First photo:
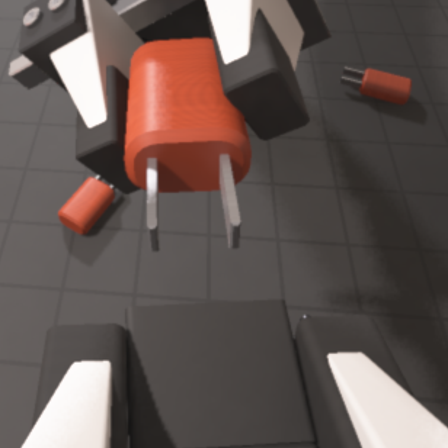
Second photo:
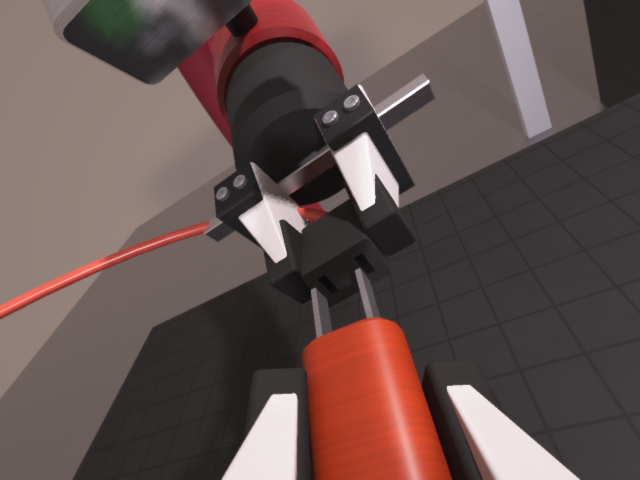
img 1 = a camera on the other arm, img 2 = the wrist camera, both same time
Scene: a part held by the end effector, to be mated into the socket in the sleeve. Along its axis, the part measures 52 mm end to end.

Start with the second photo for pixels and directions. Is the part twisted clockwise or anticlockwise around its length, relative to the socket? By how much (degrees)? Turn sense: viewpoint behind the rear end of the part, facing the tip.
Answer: Clockwise, 5°

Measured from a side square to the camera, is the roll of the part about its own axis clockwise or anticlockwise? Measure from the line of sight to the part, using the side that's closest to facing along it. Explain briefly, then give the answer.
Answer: Across its tip, its midline runs from (316, 294) to (364, 273)
Square to the camera, that would run from (313, 289) to (366, 278)
So it's rolled about 19° anticlockwise
Final answer: Anticlockwise

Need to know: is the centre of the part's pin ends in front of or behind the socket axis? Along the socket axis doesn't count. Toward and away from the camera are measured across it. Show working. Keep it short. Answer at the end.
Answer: The second photo: tip at (340, 284), socket at (346, 275)
The first photo: tip at (194, 238), socket at (200, 319)
Let g be the gap along the axis, d the offset away from the second photo's camera, and s the offset to the right in the second photo
s ≈ -2.1 mm
In the second photo it looks 2.1 mm out along the axis: 0.6 g + 0.8 d + 0.01 s = 2.1
In the first photo it looks 11.8 mm out along the axis: 0.96 g - 0.28 d - 0.09 s = 11.8
Solving: g = 10.6 mm, d = -5.3 mm
Final answer: In front

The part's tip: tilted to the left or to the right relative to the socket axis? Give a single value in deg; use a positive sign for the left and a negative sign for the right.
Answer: 2

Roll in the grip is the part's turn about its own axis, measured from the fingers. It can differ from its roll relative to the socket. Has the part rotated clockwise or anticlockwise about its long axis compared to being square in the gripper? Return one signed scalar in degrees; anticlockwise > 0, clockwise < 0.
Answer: 28

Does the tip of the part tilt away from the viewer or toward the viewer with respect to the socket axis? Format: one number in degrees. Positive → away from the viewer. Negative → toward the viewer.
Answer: -14

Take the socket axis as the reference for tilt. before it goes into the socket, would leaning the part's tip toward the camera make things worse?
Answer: yes
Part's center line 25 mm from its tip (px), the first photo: (185, 137)
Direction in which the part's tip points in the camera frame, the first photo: [-0.02, 0.63, -0.78]
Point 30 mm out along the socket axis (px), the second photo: (361, 355)
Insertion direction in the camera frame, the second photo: [-0.04, -0.50, 0.86]
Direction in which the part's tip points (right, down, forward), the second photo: [-0.12, -0.69, 0.72]
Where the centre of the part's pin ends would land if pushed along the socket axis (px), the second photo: (336, 261)
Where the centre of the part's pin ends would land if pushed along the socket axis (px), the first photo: (202, 307)
